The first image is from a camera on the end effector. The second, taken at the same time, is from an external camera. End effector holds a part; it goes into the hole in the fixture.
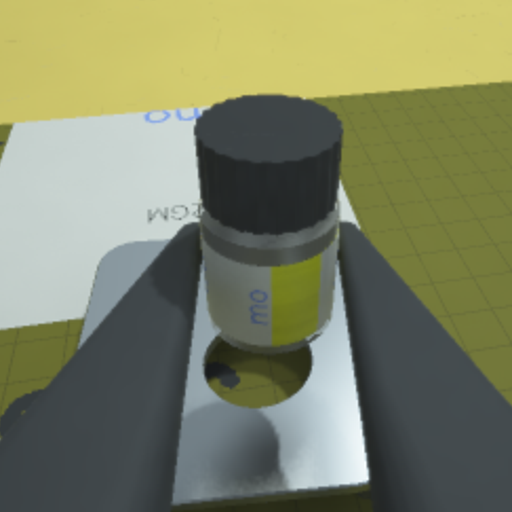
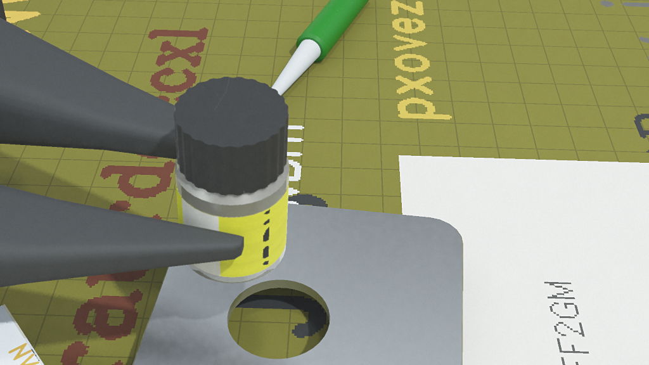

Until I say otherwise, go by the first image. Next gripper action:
Swing the part's upper end 3° towards the camera, pivoting on its lower end. Move the part 3 mm left and 9 mm away from the camera. Then push it straight in.
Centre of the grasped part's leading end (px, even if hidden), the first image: [270, 314]
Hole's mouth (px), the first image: [258, 360]
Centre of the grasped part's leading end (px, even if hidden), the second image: [233, 249]
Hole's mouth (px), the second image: [278, 317]
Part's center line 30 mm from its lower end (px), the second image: [232, 145]
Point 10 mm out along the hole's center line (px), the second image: [277, 289]
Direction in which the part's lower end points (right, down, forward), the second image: [-0.06, 0.73, 0.68]
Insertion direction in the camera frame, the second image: [-0.02, 0.76, 0.65]
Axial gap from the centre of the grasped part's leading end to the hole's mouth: 25 mm
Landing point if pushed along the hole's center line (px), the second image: [239, 323]
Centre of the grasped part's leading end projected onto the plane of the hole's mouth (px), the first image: [274, 393]
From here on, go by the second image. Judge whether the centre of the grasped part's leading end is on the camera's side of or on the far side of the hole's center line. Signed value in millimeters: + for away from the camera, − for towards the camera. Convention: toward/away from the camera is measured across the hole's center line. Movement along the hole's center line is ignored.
-1
